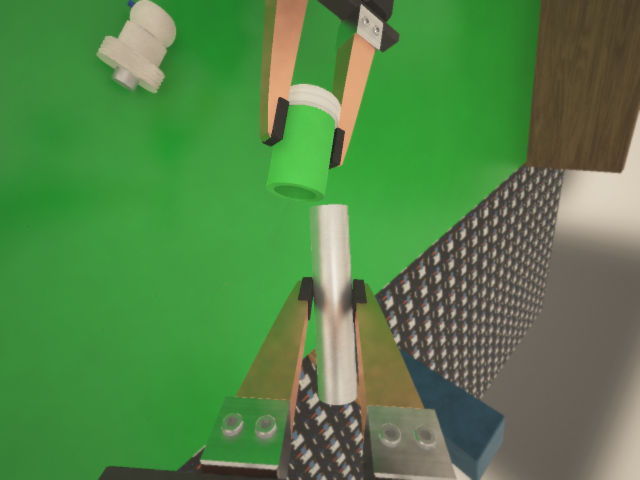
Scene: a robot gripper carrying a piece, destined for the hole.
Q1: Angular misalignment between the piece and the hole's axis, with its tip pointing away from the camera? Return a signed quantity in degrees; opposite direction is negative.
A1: -7
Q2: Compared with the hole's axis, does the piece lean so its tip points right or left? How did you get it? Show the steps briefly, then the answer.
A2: Tip at [328, 207]
50 mm back along its center line: [333, 311]
If it were straight, that would be at [312, 312]
The difference has a component of 21.7 px right
At about 2.13 px/mm, that's 21.7 / 2.13 = 10.2 mm
Its rear end leans asin(10.2 / 50) = 12° that way, so its tip points left
So: Left
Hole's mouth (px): [295, 193]
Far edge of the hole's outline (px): [295, 198]
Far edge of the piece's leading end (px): [326, 209]
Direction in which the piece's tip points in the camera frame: [-0.05, -1.00, 0.02]
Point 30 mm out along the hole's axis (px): [285, 255]
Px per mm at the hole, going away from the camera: 0.6
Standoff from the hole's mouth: 3.9 mm
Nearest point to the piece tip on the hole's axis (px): [294, 200]
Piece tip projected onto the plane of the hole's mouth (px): [329, 199]
